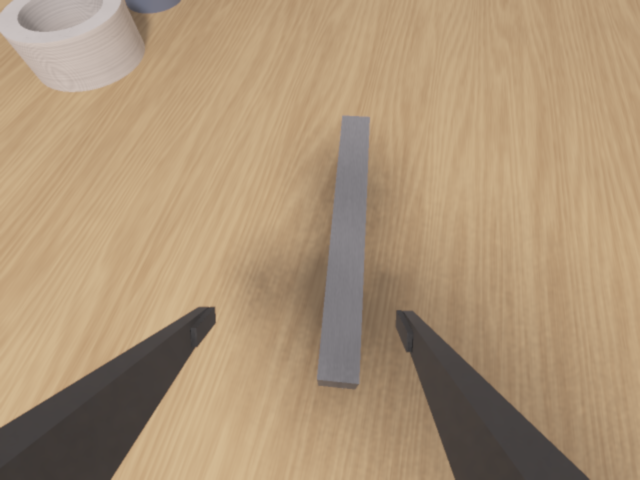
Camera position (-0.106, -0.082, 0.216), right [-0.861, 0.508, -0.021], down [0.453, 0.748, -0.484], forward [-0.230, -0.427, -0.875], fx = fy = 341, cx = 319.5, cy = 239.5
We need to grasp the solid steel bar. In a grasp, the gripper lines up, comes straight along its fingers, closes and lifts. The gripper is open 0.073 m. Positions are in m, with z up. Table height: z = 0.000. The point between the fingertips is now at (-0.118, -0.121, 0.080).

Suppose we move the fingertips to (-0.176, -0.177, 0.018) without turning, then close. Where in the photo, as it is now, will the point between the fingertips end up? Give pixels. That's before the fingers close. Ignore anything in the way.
(344, 229)

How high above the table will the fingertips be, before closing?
0.018 m

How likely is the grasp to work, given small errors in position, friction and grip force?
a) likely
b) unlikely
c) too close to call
a
